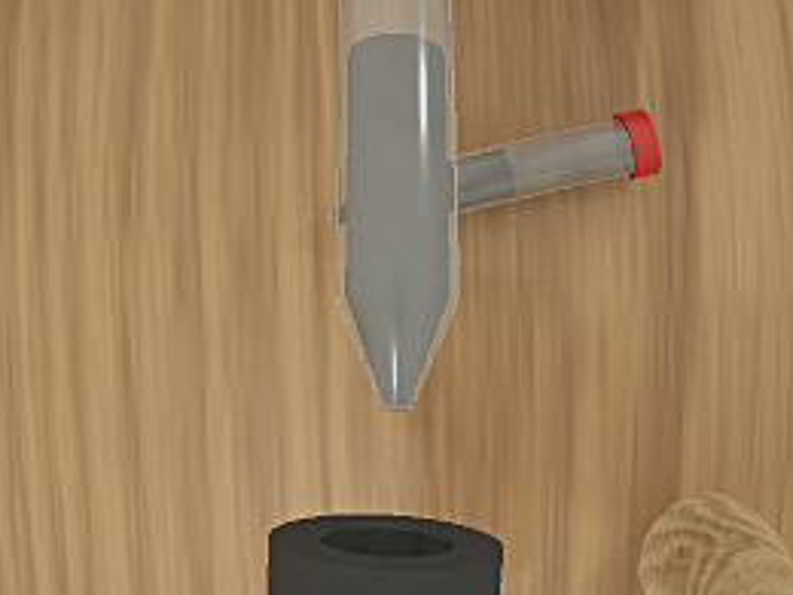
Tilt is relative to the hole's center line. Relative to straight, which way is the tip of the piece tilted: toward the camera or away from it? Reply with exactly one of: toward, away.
toward
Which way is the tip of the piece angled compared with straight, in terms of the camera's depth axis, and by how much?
Toward the camera, 13°
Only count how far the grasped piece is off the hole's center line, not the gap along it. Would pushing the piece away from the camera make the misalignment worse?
Yes
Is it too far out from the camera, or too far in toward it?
Too far out from the camera, 7 mm.
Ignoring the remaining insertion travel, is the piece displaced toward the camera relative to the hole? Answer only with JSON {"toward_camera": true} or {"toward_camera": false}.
{"toward_camera": false}
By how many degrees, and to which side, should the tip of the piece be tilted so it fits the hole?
2° to the left
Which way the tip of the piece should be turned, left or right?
It should be turned to the left.
